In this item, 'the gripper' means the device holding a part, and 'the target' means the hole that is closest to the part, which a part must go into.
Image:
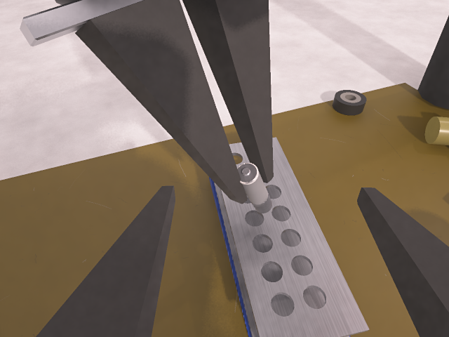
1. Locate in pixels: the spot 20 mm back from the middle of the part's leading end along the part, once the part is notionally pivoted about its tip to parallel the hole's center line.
(267, 183)
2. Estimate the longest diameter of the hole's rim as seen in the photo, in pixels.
19
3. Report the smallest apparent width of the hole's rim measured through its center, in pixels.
16
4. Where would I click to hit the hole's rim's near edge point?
(253, 226)
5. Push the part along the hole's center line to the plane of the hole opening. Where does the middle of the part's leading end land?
(261, 217)
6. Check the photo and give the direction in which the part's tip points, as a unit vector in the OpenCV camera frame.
[0.29, 0.43, 0.85]
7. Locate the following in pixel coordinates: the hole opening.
(254, 218)
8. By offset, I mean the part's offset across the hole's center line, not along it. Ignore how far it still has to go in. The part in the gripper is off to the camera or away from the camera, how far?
Away from the camera, 1.4 mm.
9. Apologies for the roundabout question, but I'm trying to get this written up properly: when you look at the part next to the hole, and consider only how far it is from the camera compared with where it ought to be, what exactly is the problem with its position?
It's too far from the camera
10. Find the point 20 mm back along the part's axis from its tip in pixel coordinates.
(256, 192)
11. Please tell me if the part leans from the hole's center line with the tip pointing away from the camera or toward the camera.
away
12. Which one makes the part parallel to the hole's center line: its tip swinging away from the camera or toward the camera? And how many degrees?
18° toward
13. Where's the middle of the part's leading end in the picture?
(263, 204)
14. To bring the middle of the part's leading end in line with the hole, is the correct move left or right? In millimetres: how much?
3.9 mm left
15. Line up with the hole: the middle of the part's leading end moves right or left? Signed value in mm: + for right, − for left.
-3.9
